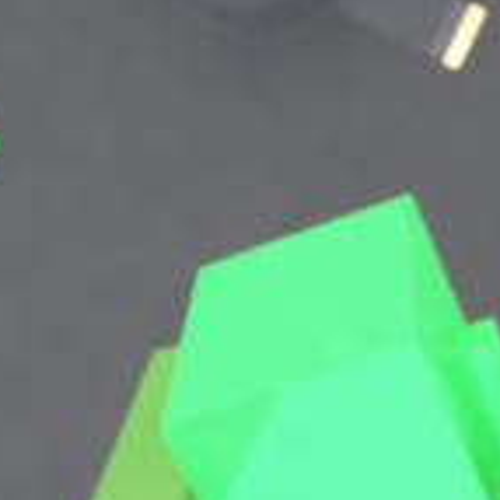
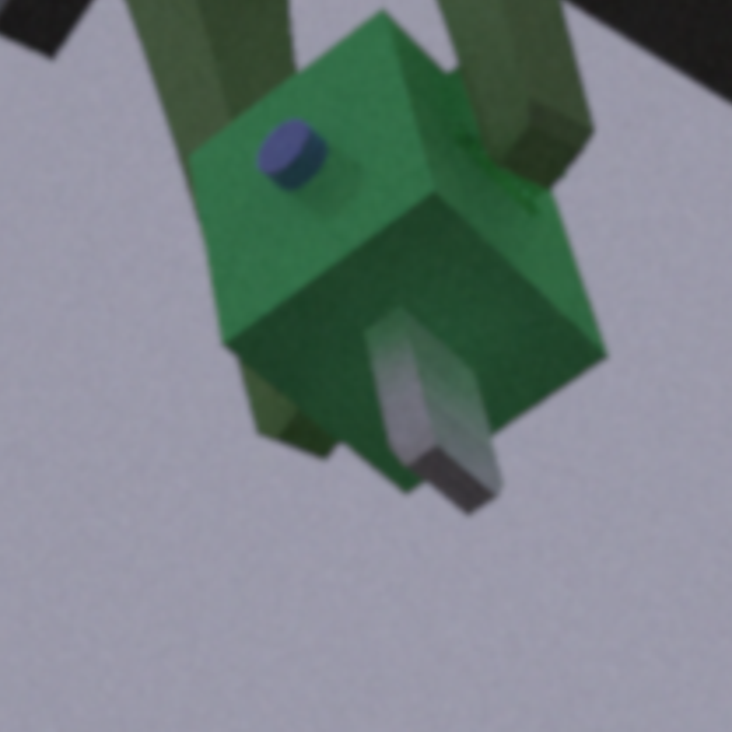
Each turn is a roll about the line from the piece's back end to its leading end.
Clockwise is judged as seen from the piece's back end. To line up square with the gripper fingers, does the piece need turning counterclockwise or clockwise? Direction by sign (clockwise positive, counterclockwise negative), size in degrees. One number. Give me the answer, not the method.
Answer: 17

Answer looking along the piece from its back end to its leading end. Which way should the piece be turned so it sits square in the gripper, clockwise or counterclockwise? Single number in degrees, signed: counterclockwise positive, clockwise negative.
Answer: -17

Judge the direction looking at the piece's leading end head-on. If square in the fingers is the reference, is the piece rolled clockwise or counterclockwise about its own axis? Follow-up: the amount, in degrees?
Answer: clockwise, 17 degrees
